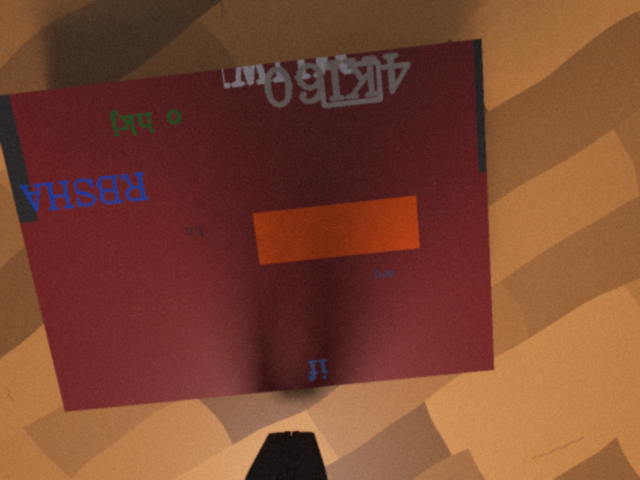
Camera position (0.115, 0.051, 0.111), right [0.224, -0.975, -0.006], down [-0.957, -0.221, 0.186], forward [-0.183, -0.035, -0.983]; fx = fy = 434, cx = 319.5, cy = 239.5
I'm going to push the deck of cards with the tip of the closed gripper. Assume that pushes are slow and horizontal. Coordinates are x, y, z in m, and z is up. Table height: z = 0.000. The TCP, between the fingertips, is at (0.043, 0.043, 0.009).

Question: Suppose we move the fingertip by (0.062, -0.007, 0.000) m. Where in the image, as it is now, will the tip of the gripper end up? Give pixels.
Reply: (378, 218)

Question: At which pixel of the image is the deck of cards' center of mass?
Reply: (262, 233)

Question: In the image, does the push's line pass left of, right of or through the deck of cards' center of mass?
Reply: Right of it

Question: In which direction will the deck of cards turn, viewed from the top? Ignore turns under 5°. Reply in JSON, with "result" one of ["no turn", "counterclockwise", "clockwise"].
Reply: {"result": "counterclockwise"}
